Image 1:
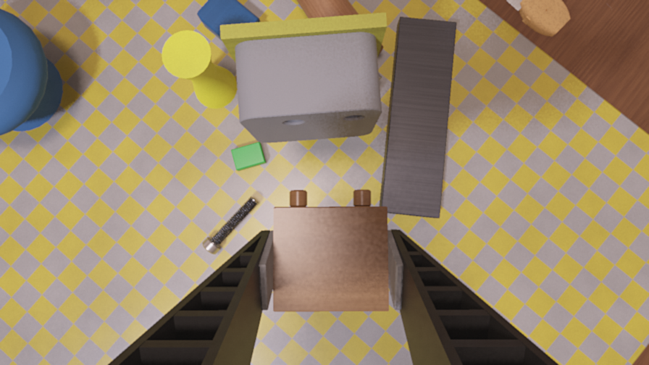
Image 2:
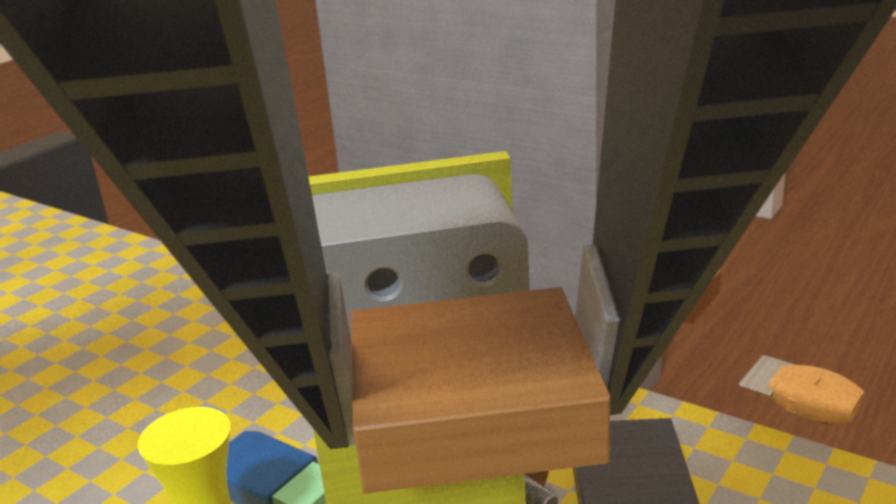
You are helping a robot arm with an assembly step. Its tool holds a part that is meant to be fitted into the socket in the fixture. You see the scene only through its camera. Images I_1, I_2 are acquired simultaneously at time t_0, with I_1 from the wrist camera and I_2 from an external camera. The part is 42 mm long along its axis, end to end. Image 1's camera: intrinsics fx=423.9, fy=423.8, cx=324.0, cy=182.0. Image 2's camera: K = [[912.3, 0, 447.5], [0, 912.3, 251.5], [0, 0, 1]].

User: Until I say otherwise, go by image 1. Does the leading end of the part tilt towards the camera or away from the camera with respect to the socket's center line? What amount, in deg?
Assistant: 0°

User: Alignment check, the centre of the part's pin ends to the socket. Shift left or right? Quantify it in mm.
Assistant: 0.5 mm left

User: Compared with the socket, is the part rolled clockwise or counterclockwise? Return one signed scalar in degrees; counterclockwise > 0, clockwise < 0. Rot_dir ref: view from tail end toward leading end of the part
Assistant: 0

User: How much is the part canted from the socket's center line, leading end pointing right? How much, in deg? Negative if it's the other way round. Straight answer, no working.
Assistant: 4

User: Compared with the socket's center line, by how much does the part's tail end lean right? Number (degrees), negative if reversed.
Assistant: -4

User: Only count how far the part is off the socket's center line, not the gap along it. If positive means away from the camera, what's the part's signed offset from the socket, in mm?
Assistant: -6.7 mm

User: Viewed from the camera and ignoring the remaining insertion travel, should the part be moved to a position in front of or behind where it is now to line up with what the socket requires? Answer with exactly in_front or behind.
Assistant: behind
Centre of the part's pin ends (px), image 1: (330, 190)
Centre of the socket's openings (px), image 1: (323, 120)
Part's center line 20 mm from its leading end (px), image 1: (330, 245)
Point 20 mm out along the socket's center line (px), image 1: (327, 171)
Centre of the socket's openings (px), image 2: (434, 276)
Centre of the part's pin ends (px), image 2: (455, 311)
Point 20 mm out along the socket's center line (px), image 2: (449, 321)
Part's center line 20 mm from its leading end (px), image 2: (468, 367)
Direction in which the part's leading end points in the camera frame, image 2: [-0.10, -0.45, 0.89]
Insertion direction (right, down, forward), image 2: [-0.17, -0.44, 0.88]
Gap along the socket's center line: 27.6 mm
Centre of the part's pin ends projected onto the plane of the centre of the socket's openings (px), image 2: (434, 250)
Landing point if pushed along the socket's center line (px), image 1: (324, 116)

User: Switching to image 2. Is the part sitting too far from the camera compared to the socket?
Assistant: No
